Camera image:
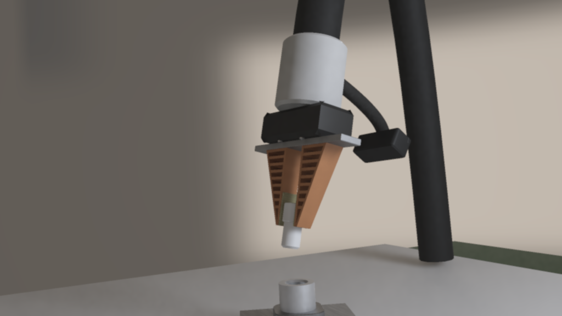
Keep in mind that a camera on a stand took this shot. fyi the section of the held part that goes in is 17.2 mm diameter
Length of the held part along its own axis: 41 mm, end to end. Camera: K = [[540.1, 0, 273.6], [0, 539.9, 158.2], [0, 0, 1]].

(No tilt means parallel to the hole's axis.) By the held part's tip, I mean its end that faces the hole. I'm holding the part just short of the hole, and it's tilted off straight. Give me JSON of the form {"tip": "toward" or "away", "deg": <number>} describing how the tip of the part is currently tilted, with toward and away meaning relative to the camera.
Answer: {"tip": "toward", "deg": 9}

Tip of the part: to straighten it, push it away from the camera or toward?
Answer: Away

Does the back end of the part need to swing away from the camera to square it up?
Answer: No

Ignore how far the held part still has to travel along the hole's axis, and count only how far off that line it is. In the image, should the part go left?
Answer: No

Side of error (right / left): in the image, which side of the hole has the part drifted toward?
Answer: Left

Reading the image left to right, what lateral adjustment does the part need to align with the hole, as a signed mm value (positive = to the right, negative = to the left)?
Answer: +4.2 mm

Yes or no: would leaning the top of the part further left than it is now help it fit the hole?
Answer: yes

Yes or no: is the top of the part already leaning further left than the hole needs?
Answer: no
